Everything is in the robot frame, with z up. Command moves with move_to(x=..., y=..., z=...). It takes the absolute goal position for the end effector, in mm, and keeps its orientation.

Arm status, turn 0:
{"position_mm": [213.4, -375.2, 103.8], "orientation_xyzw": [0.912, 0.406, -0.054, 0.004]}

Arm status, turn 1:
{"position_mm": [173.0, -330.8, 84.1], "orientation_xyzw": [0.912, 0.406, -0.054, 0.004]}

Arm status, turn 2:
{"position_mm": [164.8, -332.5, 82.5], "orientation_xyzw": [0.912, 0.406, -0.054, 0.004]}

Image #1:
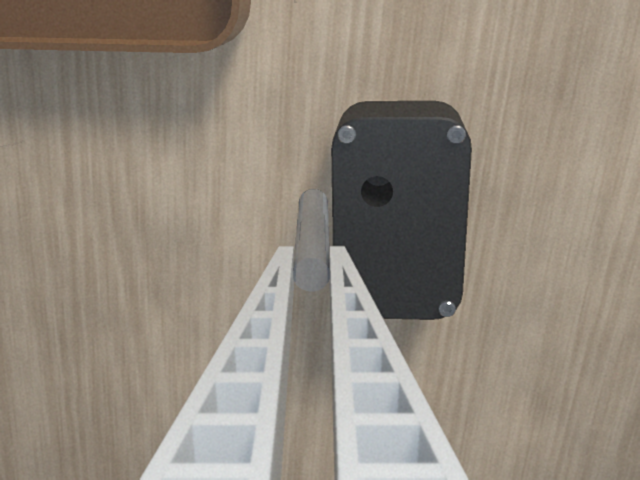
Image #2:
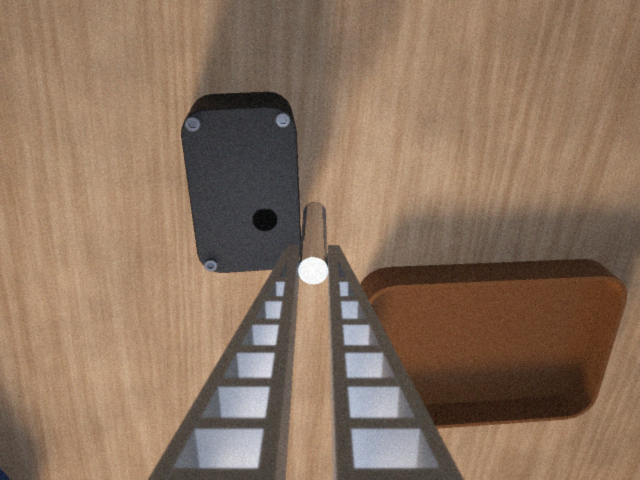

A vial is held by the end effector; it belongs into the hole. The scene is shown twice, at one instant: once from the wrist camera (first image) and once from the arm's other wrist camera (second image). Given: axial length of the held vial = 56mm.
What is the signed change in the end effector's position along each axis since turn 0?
[-48.6, 42.7, -21.3]
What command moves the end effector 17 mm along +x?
move_to(x=181.8, y=-332.5, z=82.5)
